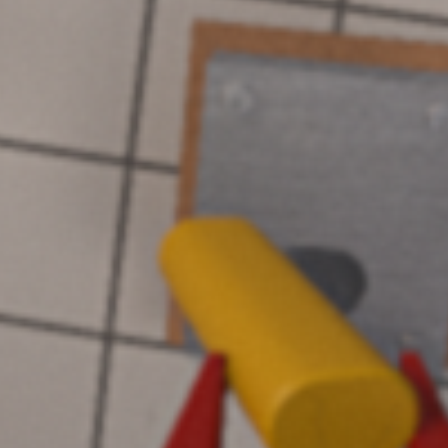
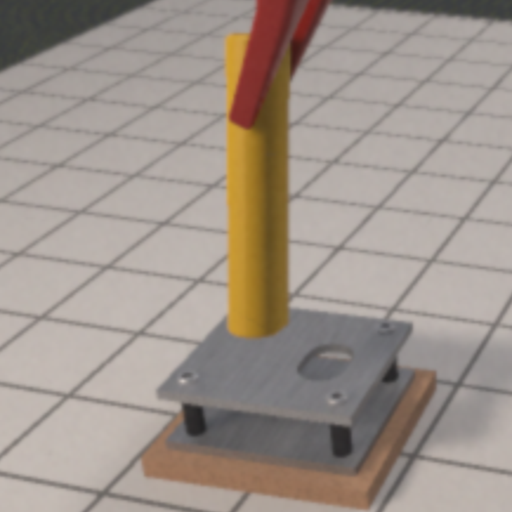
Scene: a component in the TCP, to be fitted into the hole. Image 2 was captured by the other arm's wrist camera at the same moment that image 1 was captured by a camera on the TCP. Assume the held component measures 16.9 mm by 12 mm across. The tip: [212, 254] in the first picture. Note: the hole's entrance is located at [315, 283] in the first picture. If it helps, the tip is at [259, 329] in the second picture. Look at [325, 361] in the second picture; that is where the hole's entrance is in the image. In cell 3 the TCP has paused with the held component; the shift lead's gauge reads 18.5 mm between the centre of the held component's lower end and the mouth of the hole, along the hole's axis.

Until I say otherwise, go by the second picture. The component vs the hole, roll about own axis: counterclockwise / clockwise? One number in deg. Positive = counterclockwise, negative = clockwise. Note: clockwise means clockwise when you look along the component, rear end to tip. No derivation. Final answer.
6

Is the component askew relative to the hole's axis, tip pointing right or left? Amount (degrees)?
left, 6 deg

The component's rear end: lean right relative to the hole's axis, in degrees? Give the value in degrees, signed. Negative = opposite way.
6

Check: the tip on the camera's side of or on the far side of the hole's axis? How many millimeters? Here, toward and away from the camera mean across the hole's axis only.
camera's side, 11 mm

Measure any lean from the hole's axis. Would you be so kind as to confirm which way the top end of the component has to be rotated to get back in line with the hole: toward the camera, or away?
Toward

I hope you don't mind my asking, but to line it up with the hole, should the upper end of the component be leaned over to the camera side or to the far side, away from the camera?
Camera side
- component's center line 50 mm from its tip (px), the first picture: [297, 365]
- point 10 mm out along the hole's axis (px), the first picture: [315, 300]
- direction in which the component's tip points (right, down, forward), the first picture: [-0.27, -0.08, 0.96]
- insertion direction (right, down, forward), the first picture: [0.00, -0.07, 1.00]
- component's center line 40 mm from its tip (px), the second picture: [258, 160]
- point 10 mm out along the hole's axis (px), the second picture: [322, 328]
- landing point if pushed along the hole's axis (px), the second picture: [267, 393]
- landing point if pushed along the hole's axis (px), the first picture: [220, 225]

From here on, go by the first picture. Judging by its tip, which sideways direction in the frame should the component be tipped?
Right
